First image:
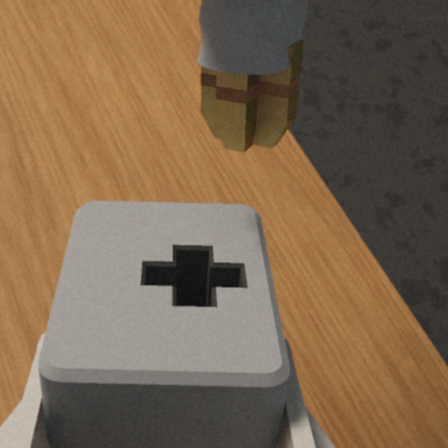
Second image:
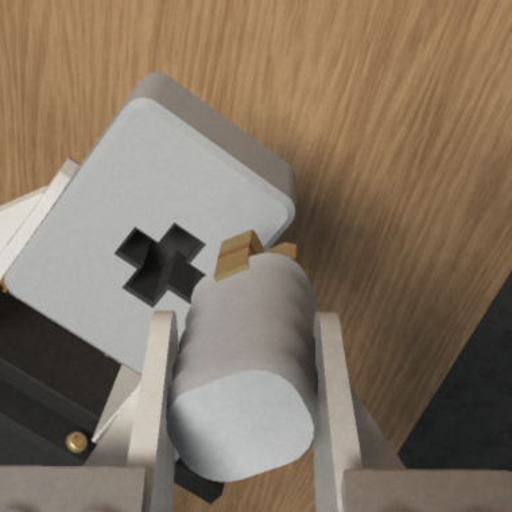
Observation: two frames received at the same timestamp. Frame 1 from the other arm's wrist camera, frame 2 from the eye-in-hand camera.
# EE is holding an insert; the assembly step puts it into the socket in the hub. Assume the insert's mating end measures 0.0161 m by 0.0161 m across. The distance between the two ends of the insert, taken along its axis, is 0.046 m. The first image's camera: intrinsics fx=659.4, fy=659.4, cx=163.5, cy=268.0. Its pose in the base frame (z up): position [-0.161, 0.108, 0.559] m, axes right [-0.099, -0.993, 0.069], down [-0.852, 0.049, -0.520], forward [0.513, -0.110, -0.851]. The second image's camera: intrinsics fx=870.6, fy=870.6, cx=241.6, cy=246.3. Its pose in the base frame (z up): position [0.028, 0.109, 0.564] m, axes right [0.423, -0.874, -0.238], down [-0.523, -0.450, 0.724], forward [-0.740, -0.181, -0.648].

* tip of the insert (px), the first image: (246, 139)
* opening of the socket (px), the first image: (193, 273)
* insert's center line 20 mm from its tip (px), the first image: (252, 25)
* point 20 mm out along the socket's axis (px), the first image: (199, 169)
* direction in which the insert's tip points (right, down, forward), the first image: [0.02, 0.83, 0.55]
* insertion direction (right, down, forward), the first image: [-0.02, 0.81, 0.58]
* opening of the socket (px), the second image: (163, 266)
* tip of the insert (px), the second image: (259, 263)
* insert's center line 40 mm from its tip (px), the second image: (242, 398)
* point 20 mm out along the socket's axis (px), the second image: (147, 321)
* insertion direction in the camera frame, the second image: [0.06, -0.46, 0.89]
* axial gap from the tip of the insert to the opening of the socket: 16.4 mm
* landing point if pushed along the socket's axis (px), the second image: (263, 222)
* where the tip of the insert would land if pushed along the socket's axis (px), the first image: (239, 216)
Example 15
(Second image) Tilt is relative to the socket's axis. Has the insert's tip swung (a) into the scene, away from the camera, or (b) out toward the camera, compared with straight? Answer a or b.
a
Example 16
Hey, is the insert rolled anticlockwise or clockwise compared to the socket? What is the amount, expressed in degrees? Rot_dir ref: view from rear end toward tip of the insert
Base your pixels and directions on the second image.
clockwise, 27.4°
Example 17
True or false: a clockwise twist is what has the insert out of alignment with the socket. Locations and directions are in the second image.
True
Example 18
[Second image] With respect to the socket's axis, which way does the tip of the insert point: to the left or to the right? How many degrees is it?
right, 1.2°
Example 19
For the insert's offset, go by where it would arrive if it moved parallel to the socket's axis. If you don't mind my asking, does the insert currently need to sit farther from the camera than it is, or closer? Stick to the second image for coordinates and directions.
farther
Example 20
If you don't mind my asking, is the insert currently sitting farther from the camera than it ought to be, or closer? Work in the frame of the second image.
closer
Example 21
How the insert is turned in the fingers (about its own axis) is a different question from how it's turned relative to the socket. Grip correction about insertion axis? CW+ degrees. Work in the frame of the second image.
+25.9°
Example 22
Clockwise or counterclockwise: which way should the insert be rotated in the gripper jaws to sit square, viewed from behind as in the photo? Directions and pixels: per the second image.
Clockwise
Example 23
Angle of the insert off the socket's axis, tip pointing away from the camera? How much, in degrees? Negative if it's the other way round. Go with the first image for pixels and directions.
-1.6
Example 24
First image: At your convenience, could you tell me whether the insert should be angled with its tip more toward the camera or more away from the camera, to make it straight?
Away
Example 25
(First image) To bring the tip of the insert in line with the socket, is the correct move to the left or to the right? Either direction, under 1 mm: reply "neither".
left
